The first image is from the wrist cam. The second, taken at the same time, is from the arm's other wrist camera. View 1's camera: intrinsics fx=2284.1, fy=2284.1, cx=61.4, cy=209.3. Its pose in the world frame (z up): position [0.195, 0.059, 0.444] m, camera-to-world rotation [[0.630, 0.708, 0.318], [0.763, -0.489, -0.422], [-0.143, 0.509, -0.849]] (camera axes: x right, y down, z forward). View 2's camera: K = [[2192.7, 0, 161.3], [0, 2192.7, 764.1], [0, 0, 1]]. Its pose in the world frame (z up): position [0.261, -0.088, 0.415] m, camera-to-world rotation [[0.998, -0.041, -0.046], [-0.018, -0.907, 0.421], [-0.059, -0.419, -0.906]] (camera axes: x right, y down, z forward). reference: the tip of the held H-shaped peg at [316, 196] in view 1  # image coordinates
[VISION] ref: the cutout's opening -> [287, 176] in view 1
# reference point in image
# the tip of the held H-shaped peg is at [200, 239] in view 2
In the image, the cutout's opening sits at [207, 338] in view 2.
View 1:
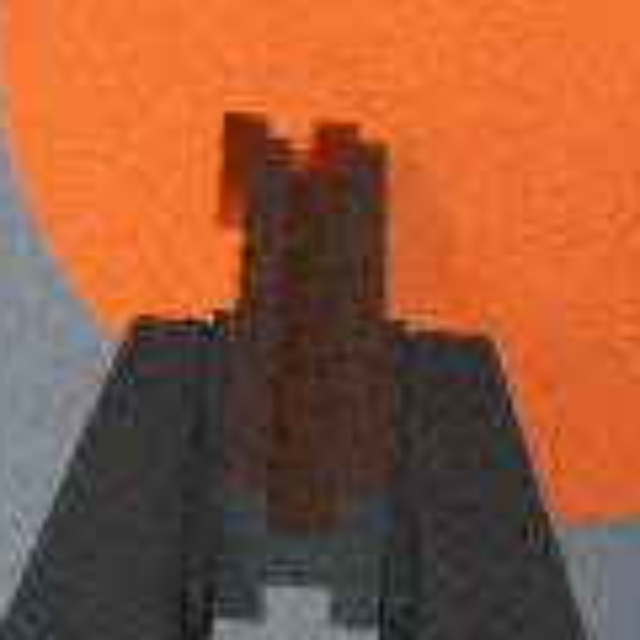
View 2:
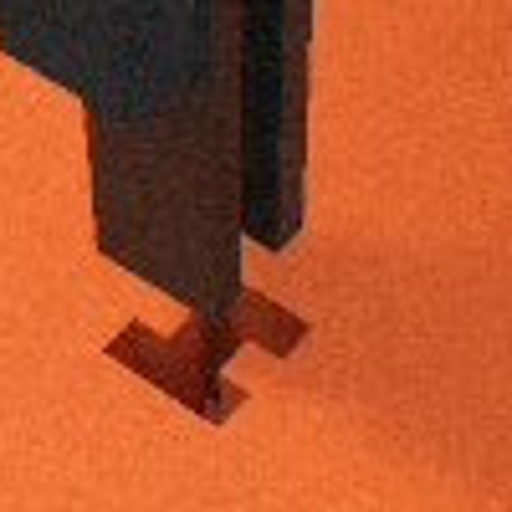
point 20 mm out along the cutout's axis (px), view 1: [269, 321]
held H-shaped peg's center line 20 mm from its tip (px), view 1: [308, 355]
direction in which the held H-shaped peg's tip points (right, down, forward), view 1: [0.12, -0.52, 0.84]
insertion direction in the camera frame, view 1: [0.14, -0.51, 0.85]
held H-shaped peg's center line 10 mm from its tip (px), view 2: [197, 133]
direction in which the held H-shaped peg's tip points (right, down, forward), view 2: [0.03, 0.43, 0.90]
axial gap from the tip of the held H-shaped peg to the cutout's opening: 6.4 mm
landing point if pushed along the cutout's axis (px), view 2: [204, 299]
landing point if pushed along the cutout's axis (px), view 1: [320, 153]
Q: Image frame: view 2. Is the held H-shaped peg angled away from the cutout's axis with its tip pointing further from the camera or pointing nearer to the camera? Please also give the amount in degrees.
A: 0.4° nearer
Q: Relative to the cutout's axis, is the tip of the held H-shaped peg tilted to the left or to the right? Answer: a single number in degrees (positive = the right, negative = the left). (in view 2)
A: -1.6
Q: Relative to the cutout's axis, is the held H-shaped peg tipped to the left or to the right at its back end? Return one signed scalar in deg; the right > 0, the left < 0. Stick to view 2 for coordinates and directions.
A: 1.6
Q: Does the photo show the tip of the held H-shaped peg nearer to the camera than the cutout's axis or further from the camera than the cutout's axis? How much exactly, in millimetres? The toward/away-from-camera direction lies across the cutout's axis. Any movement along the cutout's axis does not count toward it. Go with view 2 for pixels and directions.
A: 3.3 mm further
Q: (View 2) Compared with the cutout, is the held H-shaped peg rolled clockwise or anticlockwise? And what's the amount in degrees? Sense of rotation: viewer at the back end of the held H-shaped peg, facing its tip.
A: 2.2° anticlockwise
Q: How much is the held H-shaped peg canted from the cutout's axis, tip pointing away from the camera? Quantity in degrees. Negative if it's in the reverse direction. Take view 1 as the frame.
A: -0.8
